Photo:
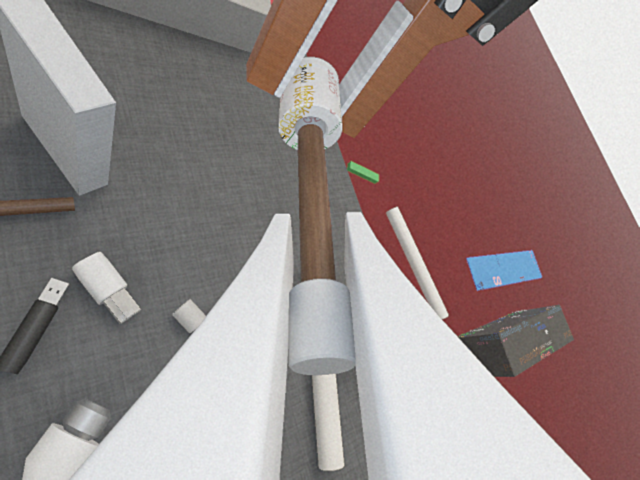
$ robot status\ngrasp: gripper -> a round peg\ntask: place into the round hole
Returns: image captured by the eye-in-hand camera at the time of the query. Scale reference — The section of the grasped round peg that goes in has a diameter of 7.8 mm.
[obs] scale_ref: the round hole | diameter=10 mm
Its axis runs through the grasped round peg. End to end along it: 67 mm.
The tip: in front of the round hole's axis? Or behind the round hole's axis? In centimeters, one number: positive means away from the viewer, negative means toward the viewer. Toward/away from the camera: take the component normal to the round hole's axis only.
-0.3
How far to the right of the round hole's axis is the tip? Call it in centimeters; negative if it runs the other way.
0.0
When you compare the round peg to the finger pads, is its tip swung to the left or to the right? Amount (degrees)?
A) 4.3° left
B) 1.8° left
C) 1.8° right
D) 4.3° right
B
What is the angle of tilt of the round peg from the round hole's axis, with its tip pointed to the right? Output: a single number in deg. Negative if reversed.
-1.7
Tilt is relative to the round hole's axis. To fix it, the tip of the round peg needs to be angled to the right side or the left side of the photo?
It needs to be angled to the right side.
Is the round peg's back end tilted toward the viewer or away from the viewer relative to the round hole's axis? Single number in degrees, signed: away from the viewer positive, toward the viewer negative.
-4.0
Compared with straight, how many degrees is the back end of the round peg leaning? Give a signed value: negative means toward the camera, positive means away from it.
-4.0°
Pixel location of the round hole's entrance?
(310, 130)
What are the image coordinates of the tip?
(310, 134)
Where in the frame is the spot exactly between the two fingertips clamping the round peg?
(318, 239)
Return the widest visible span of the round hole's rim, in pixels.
32 px
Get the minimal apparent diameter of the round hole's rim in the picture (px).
24 px
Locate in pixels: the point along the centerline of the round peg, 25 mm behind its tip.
(313, 198)
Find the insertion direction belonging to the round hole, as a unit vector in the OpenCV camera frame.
[-0.02, -0.86, 0.51]
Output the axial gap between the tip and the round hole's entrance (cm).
0.5 cm
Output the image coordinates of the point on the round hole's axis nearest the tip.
(310, 141)
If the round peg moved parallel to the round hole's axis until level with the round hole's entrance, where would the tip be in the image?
(310, 123)
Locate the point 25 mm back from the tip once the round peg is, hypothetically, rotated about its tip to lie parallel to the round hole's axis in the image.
(311, 202)
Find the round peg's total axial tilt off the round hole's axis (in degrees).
4.3°
